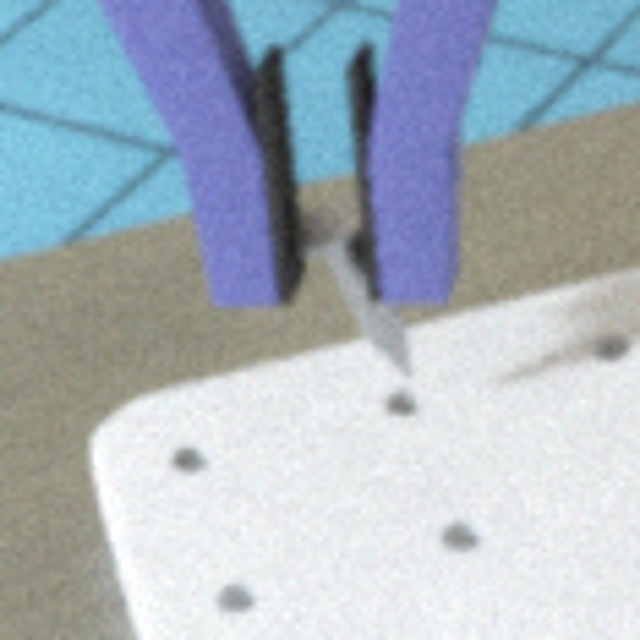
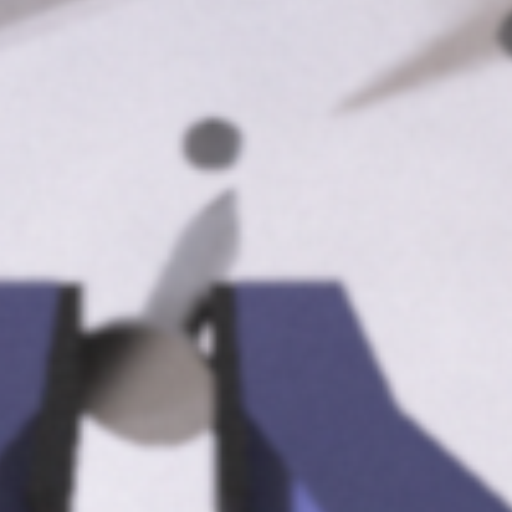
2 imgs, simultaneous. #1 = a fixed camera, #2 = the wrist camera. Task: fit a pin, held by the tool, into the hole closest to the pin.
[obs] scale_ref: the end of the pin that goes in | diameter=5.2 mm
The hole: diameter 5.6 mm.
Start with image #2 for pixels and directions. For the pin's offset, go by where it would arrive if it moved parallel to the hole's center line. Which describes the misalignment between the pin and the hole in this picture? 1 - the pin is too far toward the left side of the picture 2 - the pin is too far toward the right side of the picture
2
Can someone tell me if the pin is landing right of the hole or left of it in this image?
It's landing right of it.
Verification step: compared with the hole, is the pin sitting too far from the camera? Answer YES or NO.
YES
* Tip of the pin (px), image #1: (410, 378)
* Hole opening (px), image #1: (404, 402)
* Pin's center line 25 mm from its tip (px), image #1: (333, 228)
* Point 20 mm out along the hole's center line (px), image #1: (385, 279)
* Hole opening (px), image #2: (213, 145)
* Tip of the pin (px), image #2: (233, 190)
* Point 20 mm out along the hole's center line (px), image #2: (217, 286)
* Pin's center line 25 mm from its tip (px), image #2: (146, 377)
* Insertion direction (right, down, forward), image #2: [0.00, -0.52, 0.85]
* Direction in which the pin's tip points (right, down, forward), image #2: [0.28, -0.50, 0.82]
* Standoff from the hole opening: 5 mm
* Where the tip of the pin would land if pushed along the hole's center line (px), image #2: (232, 157)
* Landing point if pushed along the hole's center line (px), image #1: (415, 408)
